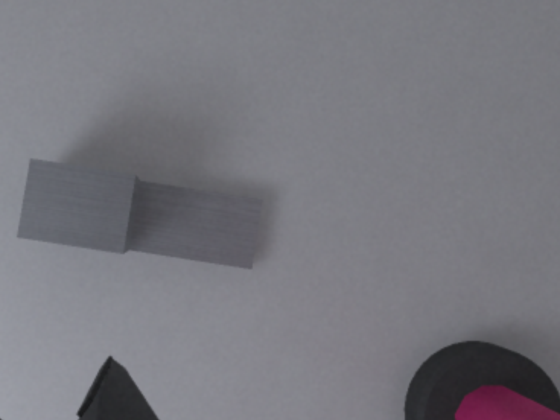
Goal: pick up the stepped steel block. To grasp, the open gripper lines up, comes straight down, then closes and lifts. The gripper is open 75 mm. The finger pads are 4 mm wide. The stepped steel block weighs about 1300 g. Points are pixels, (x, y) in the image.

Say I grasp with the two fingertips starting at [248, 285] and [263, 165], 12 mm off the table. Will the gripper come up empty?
Yes
